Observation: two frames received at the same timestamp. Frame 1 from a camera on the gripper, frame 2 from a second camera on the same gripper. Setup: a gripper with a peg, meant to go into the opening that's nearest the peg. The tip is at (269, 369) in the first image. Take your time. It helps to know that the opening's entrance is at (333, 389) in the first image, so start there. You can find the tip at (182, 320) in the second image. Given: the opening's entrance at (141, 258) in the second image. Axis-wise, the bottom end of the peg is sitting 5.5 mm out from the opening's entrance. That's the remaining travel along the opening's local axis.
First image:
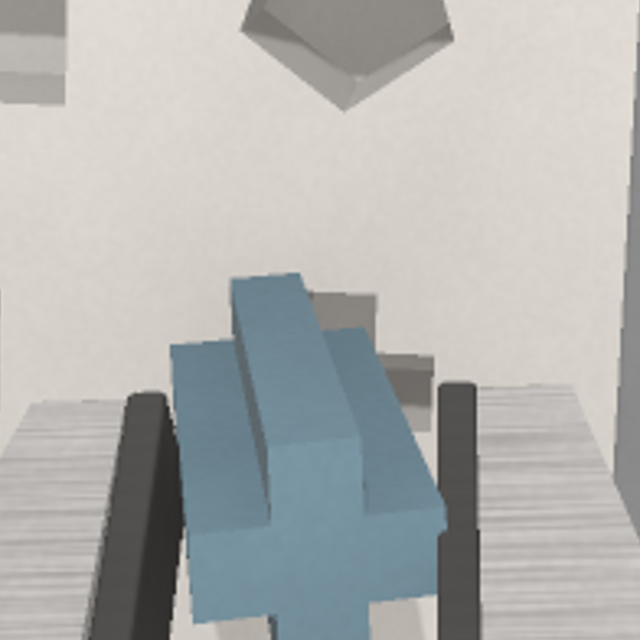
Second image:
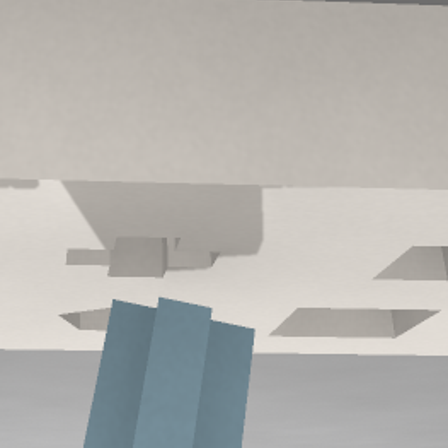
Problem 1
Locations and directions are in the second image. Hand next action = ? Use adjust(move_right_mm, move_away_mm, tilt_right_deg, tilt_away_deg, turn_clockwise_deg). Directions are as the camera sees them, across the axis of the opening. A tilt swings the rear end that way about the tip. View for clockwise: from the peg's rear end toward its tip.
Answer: adjust(-4.2, -3.7, 11, 2, 5)
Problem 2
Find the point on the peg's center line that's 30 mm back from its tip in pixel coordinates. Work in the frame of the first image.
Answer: (311, 529)
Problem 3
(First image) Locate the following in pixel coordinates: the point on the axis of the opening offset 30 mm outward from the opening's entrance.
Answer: (294, 541)
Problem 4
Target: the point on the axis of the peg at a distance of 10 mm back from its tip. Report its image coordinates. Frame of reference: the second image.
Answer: (165, 422)
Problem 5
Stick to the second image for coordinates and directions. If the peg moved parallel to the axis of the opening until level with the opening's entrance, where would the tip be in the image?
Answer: (180, 267)
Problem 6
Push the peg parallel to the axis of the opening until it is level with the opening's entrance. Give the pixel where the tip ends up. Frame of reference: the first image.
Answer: (278, 347)
